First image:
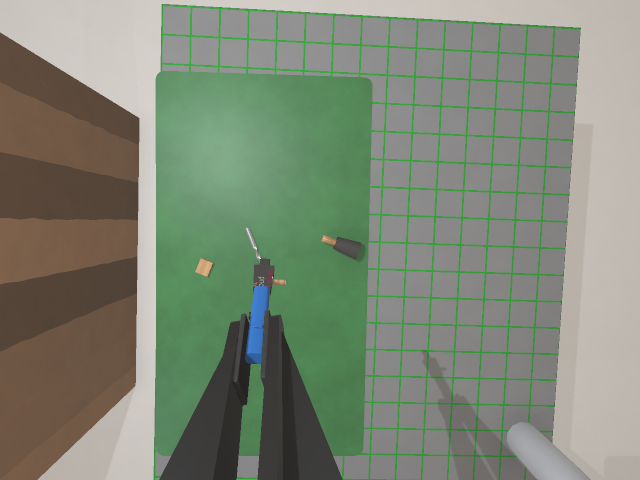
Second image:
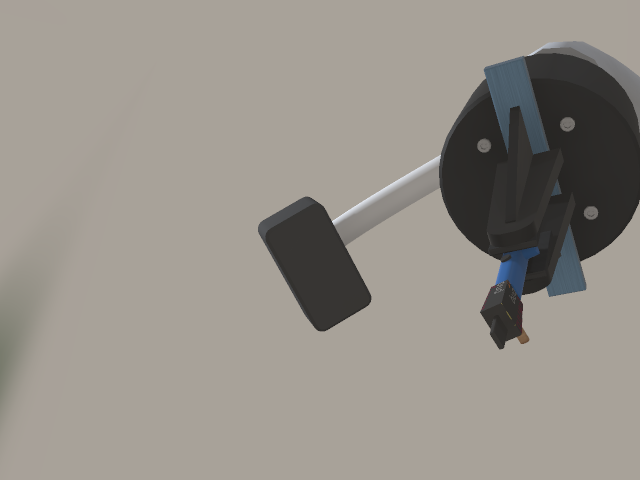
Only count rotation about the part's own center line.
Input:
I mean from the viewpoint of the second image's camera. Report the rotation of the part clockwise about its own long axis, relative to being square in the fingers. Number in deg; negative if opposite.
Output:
-14
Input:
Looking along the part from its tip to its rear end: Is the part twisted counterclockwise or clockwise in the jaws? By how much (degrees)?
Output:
Counterclockwise, 14 deg
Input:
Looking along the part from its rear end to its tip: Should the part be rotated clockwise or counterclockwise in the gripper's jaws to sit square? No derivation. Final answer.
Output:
Counterclockwise
